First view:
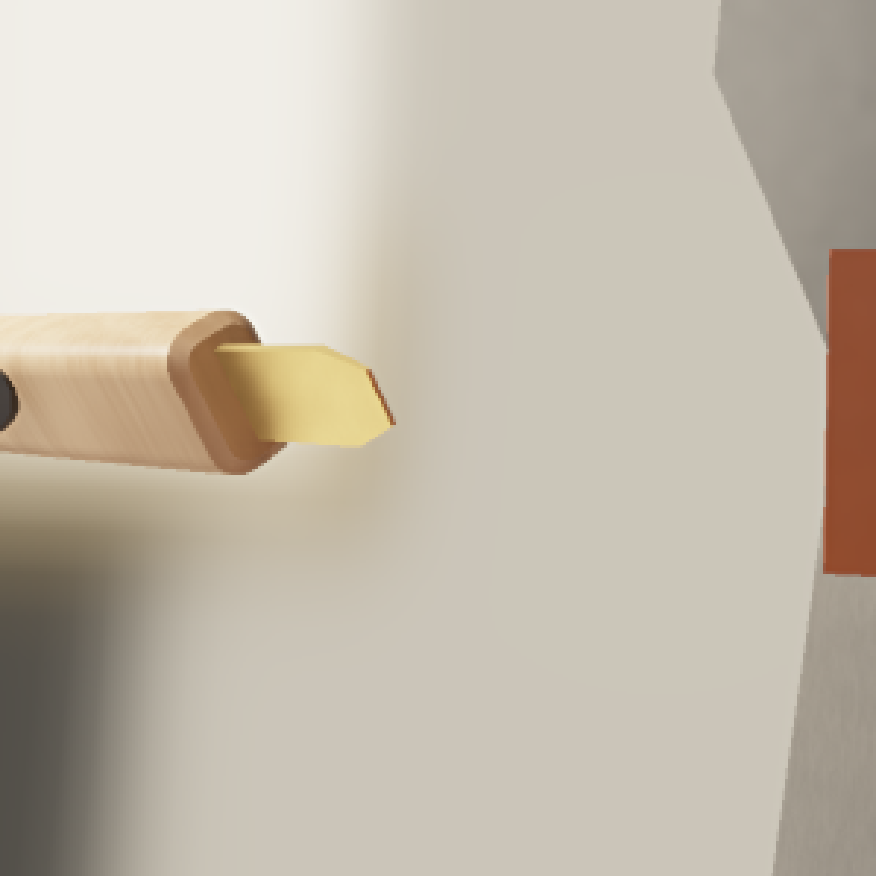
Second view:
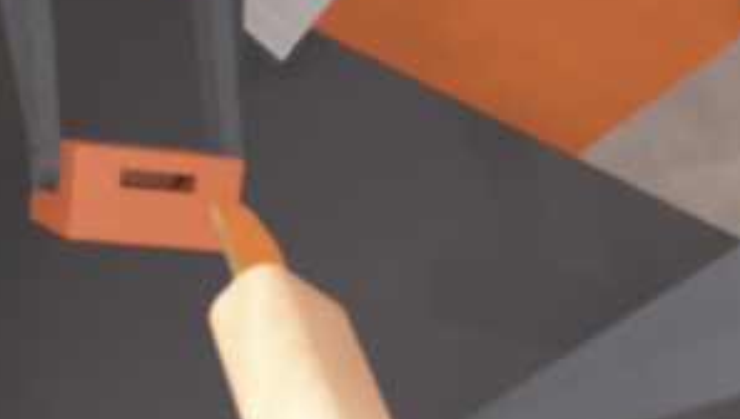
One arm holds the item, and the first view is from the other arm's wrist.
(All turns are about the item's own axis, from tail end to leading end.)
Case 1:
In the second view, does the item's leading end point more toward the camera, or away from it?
Away
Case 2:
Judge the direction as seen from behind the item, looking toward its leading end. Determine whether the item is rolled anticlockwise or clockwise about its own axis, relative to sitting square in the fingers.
Clockwise
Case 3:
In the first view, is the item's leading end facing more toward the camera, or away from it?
Toward
